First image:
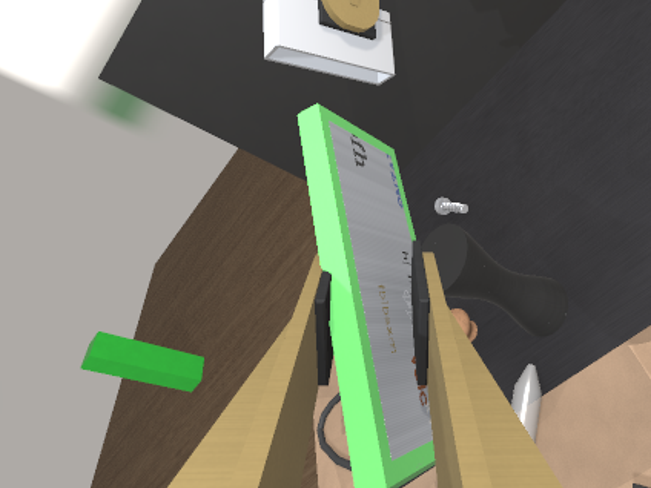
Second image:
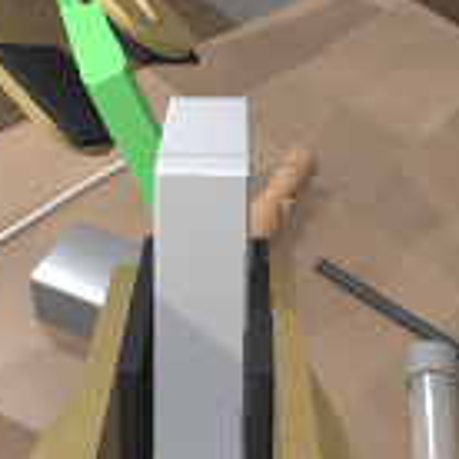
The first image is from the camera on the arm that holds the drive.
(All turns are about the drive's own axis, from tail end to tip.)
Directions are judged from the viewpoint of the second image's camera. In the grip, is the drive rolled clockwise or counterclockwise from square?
Clockwise
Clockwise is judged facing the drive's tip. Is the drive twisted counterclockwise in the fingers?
No
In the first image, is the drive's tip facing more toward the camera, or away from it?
Away
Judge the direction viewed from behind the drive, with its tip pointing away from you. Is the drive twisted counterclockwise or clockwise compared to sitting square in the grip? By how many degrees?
Counterclockwise, 31°
